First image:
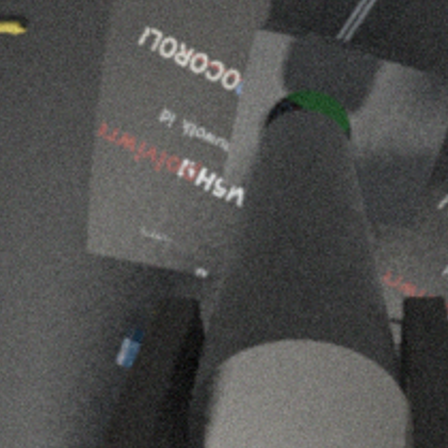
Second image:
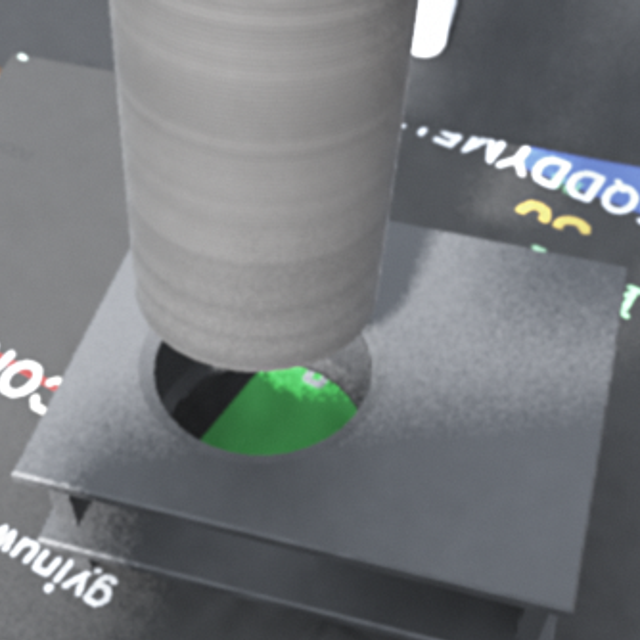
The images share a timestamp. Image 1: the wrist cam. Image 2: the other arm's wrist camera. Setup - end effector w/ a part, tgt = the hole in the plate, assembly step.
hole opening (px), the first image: (306, 132)
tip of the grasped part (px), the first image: (303, 154)
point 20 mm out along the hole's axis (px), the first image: (303, 151)
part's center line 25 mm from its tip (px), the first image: (302, 178)
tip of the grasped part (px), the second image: (256, 282)
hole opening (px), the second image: (262, 361)
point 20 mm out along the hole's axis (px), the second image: (258, 256)
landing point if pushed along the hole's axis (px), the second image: (260, 372)
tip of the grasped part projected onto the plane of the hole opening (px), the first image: (306, 138)
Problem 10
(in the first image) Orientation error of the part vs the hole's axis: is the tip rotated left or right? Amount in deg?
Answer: left, 2°
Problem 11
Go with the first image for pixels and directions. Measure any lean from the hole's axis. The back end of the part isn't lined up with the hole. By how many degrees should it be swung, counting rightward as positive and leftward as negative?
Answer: -2°
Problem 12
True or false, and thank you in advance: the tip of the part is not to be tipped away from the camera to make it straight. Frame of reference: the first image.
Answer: True
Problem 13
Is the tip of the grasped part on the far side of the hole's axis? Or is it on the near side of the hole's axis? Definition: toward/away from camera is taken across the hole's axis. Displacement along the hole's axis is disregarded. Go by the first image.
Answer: far side
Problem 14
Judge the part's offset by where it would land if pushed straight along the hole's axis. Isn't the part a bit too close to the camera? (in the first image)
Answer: No
